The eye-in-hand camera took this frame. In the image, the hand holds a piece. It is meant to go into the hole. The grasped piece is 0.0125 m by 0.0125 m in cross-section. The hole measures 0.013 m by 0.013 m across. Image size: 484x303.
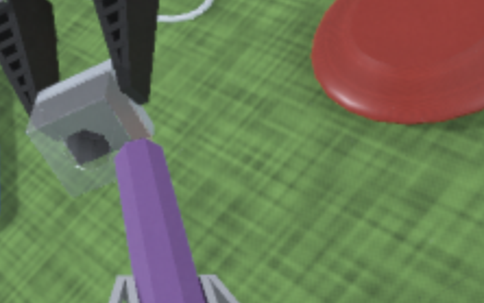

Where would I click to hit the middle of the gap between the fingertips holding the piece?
[165, 284]

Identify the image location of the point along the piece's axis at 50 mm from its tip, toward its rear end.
[166, 283]

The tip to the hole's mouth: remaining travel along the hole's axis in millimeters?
22 mm

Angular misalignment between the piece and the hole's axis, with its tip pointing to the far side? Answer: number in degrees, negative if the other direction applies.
7

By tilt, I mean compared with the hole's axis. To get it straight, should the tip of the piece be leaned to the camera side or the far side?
Lean it 7° to the camera side.

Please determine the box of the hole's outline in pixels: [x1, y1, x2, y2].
[64, 130, 110, 169]

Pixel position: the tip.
[140, 161]

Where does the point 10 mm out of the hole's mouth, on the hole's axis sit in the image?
[83, 170]

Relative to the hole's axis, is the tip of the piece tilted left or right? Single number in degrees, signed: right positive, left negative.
-9

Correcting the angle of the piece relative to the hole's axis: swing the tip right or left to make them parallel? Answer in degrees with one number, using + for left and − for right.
-9

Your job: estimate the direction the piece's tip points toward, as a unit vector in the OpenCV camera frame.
[-0.02, -0.46, 0.89]

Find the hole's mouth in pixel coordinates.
[87, 150]

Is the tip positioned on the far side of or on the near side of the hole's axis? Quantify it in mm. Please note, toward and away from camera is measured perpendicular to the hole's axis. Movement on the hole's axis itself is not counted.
near side, 15 mm

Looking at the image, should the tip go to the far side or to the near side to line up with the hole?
far side

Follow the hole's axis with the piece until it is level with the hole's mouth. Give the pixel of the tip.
[145, 116]

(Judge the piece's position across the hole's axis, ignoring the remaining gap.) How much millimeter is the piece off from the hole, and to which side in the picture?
15 mm to the right
